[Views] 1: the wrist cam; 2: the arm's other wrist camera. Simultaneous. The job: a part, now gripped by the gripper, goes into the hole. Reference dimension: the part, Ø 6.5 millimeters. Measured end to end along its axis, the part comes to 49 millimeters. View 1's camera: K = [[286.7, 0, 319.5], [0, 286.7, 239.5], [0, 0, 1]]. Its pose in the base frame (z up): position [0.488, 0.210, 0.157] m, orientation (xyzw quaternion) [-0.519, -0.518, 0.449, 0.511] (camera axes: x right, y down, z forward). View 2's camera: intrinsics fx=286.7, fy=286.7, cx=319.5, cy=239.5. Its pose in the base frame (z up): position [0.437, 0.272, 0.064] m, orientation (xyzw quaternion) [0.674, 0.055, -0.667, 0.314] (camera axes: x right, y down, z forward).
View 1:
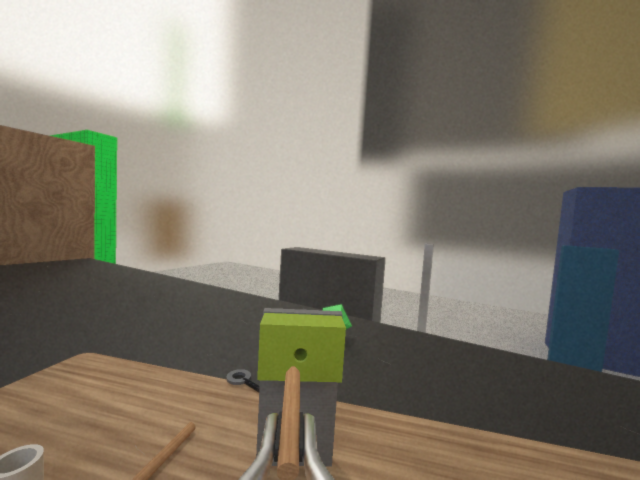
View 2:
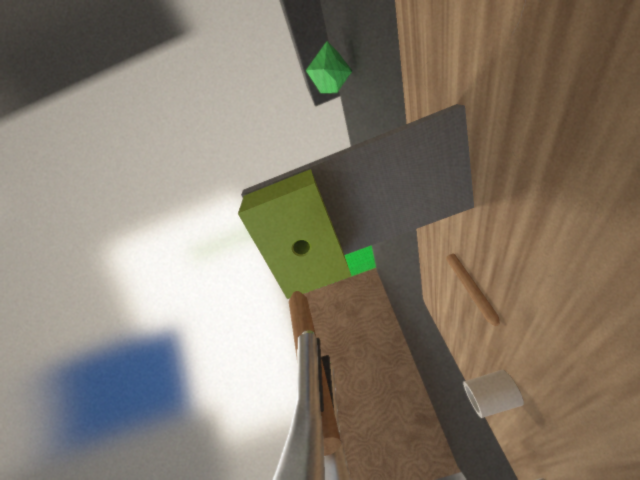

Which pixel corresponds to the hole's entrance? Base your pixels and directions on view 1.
[300, 355]
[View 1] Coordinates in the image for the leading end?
[293, 369]
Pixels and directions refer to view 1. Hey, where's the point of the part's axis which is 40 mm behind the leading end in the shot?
[289, 444]
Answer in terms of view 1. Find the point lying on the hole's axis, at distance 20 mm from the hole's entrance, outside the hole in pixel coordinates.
[300, 375]
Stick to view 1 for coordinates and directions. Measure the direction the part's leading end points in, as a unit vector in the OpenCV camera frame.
[-0.06, -0.17, 0.98]
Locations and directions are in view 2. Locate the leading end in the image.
[296, 294]
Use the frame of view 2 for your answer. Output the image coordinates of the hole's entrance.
[301, 248]
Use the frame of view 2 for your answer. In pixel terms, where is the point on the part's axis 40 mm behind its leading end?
[317, 402]
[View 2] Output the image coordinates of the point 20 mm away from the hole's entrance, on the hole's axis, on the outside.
[304, 277]
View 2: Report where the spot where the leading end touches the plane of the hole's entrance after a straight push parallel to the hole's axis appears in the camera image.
[294, 258]
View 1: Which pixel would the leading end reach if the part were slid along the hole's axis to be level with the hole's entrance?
[294, 347]
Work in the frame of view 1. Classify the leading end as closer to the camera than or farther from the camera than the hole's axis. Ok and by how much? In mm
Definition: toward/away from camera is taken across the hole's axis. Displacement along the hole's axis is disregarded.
closer, 4.6 mm
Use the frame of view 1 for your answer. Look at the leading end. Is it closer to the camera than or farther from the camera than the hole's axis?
closer
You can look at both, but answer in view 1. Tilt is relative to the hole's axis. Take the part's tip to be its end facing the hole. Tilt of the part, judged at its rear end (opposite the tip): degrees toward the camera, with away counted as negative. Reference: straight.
-5°
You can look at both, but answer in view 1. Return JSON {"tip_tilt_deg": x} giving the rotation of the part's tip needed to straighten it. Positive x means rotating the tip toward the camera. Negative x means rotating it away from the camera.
{"tip_tilt_deg": -5}
